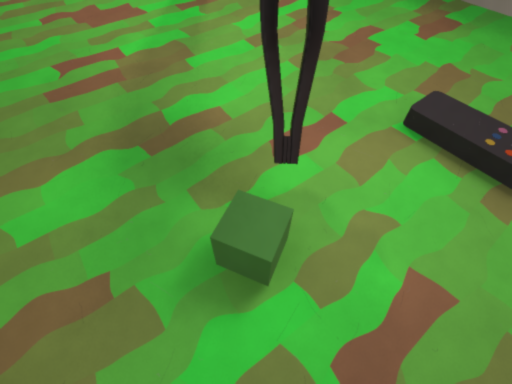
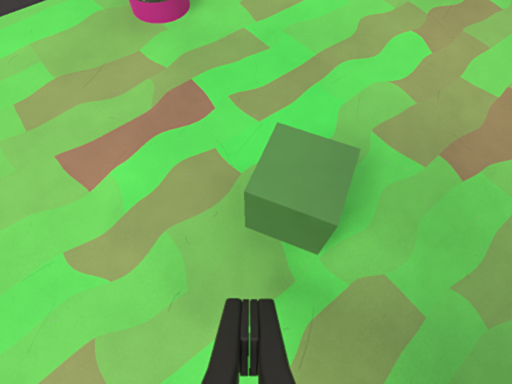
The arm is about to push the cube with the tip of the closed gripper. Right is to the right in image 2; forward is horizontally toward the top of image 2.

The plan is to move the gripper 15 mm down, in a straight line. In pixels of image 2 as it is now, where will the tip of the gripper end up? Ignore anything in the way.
(249, 319)

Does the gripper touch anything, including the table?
No
